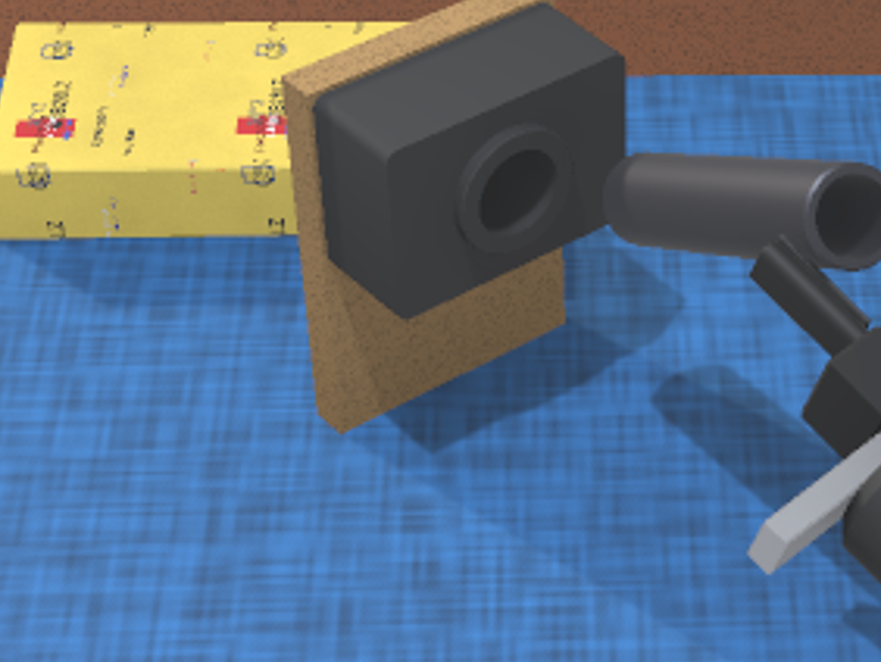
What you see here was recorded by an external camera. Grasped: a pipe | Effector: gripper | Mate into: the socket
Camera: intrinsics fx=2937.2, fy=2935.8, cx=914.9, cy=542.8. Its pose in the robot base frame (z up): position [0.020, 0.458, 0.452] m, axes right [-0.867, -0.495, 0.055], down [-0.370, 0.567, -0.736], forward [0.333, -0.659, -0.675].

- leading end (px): (646, 199)
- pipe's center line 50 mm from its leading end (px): (739, 207)
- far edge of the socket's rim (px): (544, 211)
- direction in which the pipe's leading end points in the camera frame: [-0.46, -0.13, 0.88]
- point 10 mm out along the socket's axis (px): (546, 214)
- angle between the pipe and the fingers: 57°
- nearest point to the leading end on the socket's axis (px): (571, 233)
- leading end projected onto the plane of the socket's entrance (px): (592, 160)
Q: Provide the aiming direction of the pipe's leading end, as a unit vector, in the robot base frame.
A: [0.74, -0.42, -0.52]
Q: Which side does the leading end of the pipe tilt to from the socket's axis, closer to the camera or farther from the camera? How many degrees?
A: farther, 32°
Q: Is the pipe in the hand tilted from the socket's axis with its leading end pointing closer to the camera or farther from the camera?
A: farther
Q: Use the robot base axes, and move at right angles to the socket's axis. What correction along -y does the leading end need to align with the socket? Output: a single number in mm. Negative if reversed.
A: -20
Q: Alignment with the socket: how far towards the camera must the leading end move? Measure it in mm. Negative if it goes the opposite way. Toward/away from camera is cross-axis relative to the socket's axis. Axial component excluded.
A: +14
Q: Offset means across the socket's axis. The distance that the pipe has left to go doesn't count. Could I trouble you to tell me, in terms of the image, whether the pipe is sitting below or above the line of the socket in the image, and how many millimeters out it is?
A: Above, 15 mm
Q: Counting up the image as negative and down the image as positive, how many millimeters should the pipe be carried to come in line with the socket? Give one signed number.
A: +15 mm
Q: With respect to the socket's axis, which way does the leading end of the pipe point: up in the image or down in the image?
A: down
